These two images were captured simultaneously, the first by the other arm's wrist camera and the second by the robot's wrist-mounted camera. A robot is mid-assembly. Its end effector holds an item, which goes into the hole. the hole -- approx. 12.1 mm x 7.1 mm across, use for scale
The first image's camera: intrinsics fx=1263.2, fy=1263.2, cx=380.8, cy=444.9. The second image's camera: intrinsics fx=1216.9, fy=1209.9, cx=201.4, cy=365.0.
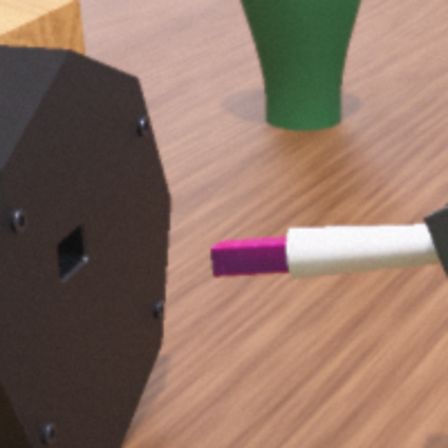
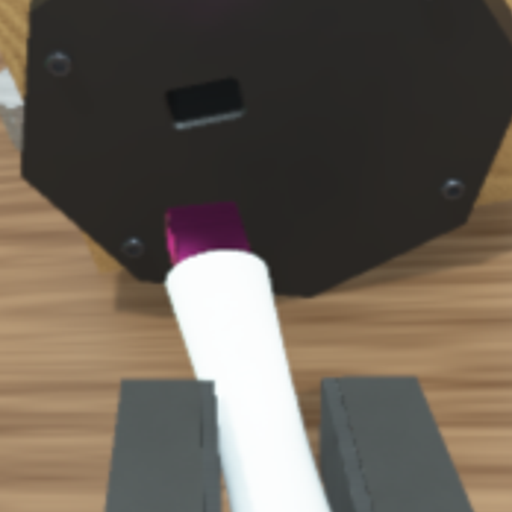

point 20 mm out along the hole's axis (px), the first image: [171, 261]

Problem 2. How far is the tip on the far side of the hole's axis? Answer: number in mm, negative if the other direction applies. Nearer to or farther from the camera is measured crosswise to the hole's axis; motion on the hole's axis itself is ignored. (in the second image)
-2

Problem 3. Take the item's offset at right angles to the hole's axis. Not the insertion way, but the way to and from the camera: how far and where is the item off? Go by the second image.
2 mm too close to the camera
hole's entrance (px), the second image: [204, 103]

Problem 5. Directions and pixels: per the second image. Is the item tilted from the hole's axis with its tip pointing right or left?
left

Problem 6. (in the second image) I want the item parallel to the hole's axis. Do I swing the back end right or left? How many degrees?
left, 9 deg
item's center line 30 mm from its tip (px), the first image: [374, 248]
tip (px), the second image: [201, 218]

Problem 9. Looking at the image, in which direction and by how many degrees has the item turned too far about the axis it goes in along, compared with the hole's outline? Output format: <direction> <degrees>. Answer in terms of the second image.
clockwise 14

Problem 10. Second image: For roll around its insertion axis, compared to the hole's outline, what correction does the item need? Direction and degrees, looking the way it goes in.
Counterclockwise 14°
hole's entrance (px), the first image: [73, 252]
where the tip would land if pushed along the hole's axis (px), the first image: [70, 245]
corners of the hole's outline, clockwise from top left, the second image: [163, 94], [235, 79], [244, 112], [174, 126]
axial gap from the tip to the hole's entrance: 29 mm
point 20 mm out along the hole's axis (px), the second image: [206, 184]
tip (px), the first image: [216, 258]

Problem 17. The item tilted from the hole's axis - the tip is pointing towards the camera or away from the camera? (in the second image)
away

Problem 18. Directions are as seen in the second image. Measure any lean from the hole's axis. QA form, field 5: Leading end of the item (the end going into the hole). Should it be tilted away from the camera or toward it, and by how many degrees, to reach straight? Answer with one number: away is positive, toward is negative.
-7°
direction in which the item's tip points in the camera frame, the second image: [-0.16, -0.67, 0.72]
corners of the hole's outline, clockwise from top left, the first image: [57, 246], [83, 224], [87, 258], [62, 281]
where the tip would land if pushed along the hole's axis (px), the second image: [199, 96]
